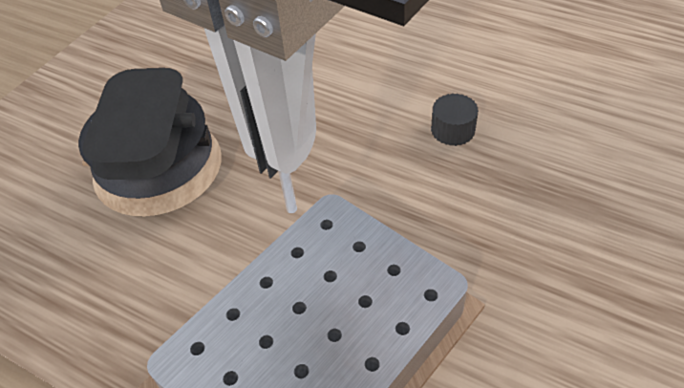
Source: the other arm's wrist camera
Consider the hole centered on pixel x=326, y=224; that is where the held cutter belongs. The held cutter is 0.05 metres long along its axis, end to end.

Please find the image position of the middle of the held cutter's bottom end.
(291, 209)
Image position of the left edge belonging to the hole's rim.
(320, 225)
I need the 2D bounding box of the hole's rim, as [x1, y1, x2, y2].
[320, 219, 333, 230]
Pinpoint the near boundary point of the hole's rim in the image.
(327, 230)
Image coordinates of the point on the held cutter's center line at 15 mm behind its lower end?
(286, 181)
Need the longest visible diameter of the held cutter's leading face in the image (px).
11 px
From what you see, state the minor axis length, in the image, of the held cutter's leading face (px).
8 px
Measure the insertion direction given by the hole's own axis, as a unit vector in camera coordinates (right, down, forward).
[0.04, 0.64, 0.77]
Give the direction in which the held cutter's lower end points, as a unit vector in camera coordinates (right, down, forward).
[0.05, 0.64, 0.76]
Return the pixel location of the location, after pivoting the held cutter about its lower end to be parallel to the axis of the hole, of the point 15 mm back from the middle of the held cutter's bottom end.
(286, 181)
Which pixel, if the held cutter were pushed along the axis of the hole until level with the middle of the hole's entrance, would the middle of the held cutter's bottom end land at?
(301, 257)
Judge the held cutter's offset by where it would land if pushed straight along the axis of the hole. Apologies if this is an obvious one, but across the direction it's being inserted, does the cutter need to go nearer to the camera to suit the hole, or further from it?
further
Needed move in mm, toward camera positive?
-13.4 mm
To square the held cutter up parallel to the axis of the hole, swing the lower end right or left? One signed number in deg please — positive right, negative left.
-0.4
